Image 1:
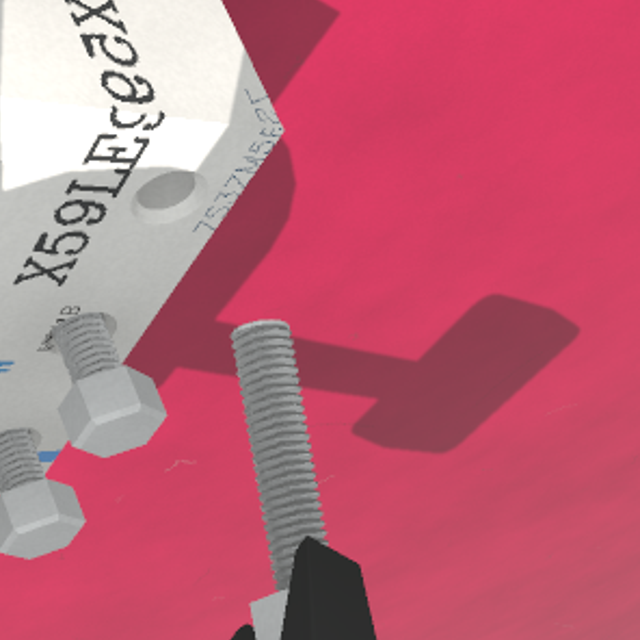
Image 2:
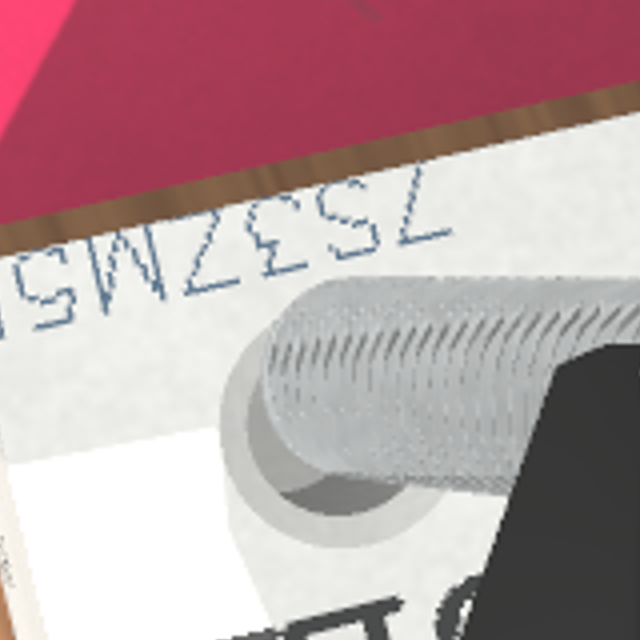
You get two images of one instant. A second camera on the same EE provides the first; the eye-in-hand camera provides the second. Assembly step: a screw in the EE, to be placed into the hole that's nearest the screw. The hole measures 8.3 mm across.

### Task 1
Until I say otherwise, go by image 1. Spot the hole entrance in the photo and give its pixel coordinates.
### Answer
[169, 197]

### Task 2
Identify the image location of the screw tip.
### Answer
[260, 329]

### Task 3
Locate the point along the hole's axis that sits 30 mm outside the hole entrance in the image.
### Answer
[251, 382]

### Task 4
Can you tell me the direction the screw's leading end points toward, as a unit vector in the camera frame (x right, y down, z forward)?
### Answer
[-0.19, -0.97, 0.17]

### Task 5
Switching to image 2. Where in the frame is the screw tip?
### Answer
[351, 376]

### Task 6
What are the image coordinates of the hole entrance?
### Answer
[343, 424]

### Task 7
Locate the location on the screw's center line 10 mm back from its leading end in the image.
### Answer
[463, 384]

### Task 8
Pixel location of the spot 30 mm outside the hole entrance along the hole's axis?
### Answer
[452, 447]

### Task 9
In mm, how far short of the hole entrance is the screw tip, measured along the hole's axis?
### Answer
23.3 mm

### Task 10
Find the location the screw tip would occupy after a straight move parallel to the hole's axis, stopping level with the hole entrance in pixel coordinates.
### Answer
[278, 367]

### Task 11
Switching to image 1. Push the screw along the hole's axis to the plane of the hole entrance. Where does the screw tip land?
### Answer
[196, 188]

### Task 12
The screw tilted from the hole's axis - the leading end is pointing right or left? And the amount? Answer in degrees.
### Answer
14 degrees right

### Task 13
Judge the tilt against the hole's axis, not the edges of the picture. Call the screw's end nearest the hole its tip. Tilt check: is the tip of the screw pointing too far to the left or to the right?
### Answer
right

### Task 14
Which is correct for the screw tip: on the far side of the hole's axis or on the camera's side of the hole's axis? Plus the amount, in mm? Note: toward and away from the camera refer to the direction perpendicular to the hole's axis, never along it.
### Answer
0.4 mm to the far side

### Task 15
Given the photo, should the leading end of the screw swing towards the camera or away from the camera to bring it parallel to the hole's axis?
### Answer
away

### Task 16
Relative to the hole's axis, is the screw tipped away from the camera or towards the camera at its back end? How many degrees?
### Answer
9 degrees away

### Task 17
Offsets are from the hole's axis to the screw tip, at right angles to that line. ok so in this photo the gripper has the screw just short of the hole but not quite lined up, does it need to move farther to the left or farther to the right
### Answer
farther to the left

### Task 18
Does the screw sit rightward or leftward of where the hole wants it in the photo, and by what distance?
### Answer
Rightward, 3.8 mm
